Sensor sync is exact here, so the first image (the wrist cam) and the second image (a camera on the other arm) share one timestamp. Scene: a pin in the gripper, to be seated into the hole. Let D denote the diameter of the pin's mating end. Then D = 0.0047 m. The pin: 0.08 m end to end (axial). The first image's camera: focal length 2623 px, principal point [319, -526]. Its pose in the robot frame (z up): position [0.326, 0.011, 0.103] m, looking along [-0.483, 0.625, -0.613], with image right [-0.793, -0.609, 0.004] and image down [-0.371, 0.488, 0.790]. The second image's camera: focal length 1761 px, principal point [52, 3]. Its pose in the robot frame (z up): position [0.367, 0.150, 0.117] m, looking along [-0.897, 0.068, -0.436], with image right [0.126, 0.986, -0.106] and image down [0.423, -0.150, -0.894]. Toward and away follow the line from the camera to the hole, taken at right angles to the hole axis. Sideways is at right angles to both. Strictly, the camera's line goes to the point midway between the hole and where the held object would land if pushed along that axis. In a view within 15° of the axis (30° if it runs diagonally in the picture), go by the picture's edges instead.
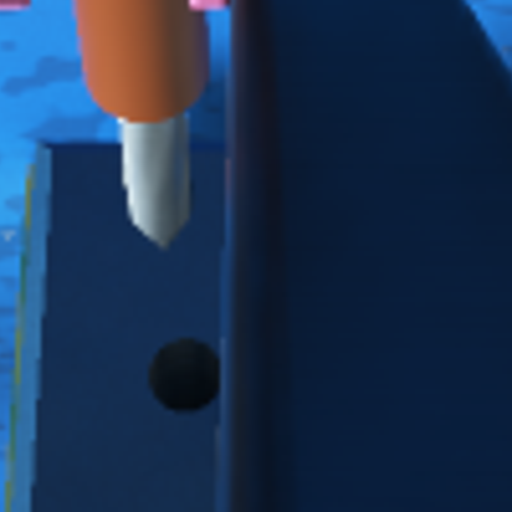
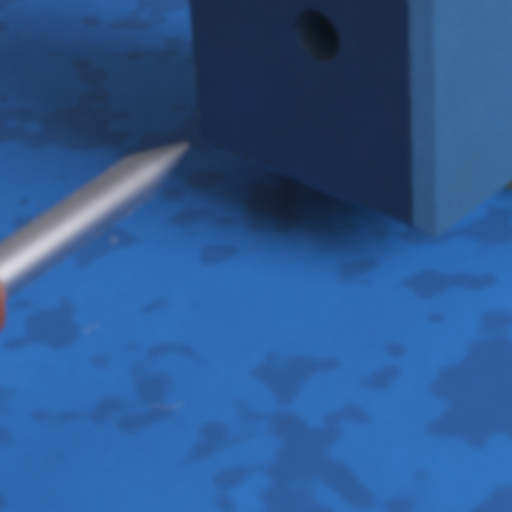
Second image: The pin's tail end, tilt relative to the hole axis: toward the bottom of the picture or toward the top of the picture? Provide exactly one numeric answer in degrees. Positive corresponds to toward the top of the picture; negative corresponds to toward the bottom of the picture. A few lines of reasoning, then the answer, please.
Tip at [186, 144]
20 mm back along its center line: [45, 241]
If it were straight, that would be at [42, 233]
The difference has a component of 8.5 px toward the bottom of the picture
At about 10.7 px/mm, that's 8.5 / 10.7 = 0.8 mm
Its tail end leans asin(0.8 / 20) = 2° that way, so its tip points toward the top of the picture
Answer: -2
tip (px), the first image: [164, 244]
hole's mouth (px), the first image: [185, 375]
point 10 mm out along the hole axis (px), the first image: [183, 332]
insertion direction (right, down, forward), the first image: [-0.02, 0.61, 0.79]
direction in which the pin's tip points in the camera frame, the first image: [0.00, 0.64, 0.77]
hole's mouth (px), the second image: [316, 35]
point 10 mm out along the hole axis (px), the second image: [256, 71]
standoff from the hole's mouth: 22.5 mm
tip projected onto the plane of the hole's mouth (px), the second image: [326, 58]
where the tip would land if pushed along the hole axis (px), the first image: [171, 346]
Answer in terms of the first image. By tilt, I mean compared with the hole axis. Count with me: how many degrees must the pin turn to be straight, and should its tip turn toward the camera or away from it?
2 degrees, away from the camera.
